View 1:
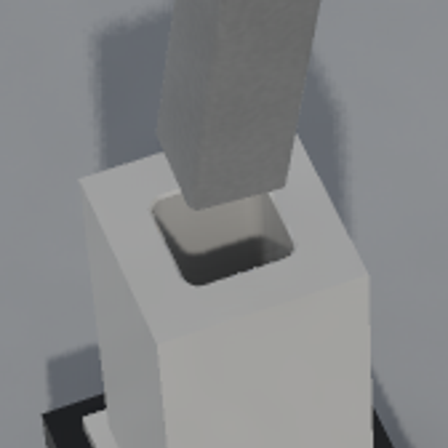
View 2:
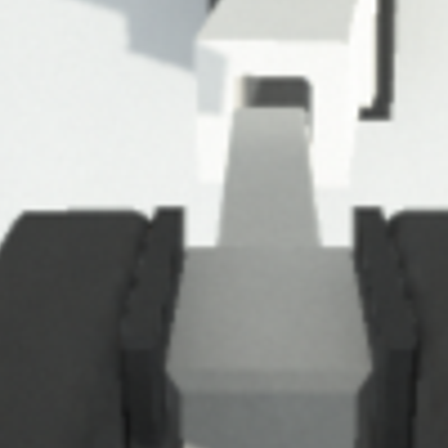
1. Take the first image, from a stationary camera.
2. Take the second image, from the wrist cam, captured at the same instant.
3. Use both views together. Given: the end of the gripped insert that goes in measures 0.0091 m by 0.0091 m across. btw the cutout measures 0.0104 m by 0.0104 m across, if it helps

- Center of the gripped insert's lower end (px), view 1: [220, 159]
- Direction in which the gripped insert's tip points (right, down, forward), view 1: [-0.15, 0.47, 0.87]
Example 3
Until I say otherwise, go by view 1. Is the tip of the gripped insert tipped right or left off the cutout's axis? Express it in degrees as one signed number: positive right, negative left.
-7.7
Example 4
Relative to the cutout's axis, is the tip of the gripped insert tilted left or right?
Left
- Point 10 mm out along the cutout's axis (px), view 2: [262, 141]
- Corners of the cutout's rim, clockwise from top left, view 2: [231, 75], [311, 77], [310, 152], [233, 149]
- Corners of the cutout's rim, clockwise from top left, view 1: [147, 201], [256, 166], [298, 251], [188, 287]
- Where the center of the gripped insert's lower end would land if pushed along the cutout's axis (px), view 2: [278, 114]
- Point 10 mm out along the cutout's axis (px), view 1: [217, 155]
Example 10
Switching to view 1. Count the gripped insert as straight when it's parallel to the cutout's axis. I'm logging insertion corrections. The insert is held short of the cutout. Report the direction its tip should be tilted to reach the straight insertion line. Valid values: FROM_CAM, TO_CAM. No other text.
TO_CAM
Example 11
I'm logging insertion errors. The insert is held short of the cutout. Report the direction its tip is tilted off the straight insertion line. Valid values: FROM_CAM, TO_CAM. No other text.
FROM_CAM
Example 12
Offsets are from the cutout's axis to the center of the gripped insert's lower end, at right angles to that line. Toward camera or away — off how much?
1 mm toward the camera.
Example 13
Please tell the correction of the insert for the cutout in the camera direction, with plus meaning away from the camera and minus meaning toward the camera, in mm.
+1 mm
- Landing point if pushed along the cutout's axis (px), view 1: [226, 233]
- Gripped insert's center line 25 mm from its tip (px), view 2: [268, 206]
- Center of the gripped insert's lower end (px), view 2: [268, 142]
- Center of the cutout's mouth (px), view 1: [222, 226]
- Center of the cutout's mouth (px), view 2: [271, 113]
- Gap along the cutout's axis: 10 mm
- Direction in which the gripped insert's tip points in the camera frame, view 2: [0.00, -0.40, 0.92]
